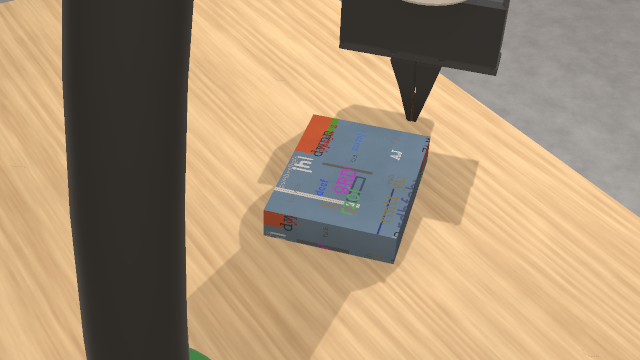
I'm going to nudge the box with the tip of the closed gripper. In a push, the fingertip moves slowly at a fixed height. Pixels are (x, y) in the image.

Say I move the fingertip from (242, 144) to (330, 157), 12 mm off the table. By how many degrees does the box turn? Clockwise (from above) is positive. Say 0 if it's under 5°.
15
